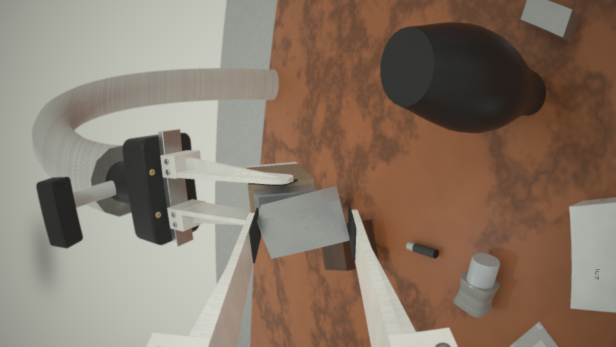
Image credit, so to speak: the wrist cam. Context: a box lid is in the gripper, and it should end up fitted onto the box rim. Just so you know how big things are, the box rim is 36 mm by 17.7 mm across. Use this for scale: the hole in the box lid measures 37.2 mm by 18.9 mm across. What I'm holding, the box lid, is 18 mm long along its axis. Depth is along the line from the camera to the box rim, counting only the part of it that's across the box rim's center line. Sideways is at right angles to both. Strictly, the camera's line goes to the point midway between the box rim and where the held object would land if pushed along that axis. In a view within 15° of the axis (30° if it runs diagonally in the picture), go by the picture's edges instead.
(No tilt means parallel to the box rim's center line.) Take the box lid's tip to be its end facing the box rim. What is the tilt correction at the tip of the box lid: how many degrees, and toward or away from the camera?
3° away from the camera
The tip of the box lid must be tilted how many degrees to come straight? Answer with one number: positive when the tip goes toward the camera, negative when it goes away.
-3°
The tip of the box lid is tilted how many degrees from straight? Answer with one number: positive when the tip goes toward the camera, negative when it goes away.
+3°
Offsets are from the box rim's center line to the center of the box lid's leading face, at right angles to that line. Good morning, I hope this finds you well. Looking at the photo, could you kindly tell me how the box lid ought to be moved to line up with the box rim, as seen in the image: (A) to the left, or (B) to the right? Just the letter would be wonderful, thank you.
A
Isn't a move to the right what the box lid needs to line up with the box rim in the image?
No
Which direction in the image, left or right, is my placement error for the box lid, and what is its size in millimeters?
Right, 6.5 mm
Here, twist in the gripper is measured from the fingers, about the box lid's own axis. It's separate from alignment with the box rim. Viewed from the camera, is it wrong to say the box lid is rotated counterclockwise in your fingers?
No
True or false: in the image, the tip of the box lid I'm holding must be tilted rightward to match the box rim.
False
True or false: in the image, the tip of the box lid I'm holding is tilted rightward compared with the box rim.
True
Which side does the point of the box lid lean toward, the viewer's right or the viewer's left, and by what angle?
The viewer's right, 14°
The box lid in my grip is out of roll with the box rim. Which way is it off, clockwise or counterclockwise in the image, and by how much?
Counterclockwise, by 14°.
